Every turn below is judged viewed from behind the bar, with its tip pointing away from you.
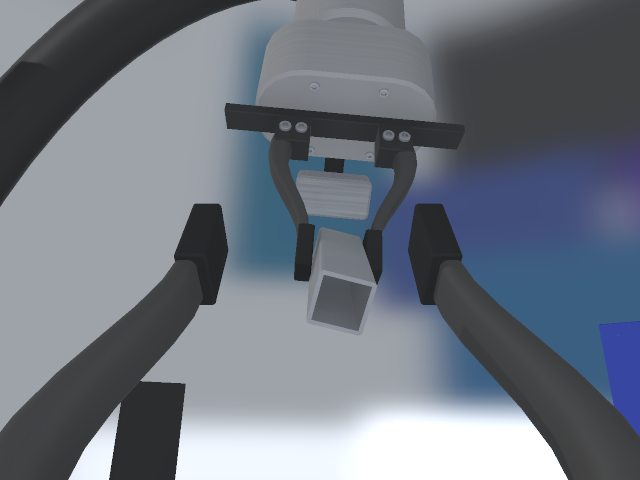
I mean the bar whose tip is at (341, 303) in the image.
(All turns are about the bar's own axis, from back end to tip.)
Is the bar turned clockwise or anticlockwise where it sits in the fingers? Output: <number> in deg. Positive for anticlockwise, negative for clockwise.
+10
